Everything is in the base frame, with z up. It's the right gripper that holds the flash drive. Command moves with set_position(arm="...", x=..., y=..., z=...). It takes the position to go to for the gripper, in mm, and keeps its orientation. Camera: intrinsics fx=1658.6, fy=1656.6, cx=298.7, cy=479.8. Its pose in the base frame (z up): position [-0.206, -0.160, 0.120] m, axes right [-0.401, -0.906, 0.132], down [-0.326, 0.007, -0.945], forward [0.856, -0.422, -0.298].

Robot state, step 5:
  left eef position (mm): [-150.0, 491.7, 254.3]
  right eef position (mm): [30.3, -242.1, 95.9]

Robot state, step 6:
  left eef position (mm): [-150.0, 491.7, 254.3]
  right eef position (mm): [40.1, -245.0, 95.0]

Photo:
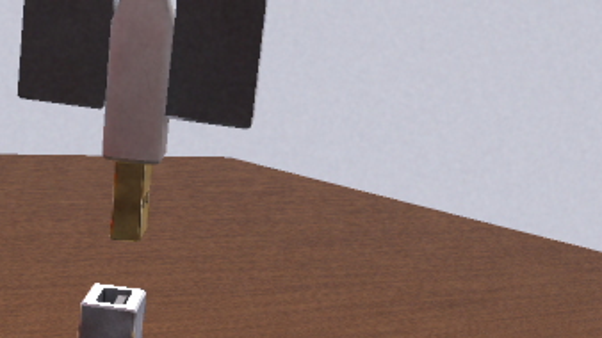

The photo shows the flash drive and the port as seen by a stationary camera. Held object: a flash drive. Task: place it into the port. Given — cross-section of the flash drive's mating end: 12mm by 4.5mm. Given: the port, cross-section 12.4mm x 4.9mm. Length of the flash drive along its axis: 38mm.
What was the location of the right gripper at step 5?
[30.3, -242.1, 95.9]
